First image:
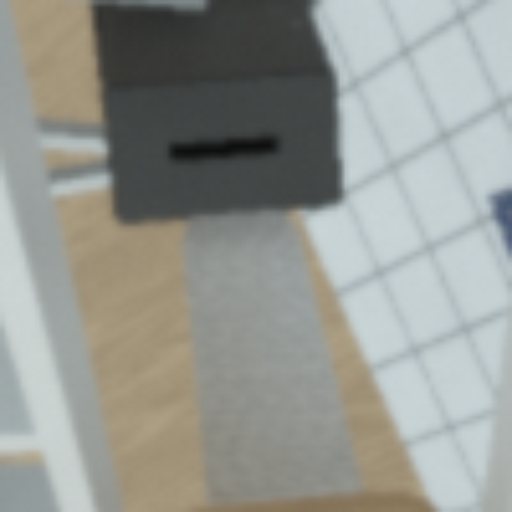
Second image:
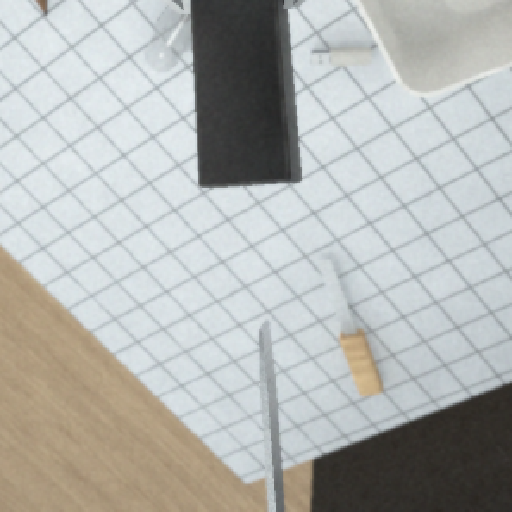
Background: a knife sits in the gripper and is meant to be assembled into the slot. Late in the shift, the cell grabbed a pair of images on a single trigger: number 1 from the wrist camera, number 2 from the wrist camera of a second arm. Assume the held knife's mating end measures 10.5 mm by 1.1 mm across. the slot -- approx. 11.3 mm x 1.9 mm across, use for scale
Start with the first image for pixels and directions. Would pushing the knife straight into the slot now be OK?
Yes. It's lined up and straight, so guide it straight in.
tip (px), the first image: (236, 215)
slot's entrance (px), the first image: (224, 148)
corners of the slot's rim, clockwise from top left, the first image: (168, 144), (278, 135), (280, 153), (170, 162)
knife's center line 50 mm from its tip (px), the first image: (273, 430)
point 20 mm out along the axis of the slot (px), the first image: (235, 209)
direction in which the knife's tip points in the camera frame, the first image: [-0.09, -0.48, 0.87]
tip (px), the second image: (264, 324)
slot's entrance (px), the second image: (254, 184)
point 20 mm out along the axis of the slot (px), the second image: (263, 312)
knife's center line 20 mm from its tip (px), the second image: (274, 466)
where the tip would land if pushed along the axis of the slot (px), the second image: (254, 184)
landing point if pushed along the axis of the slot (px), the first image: (224, 148)
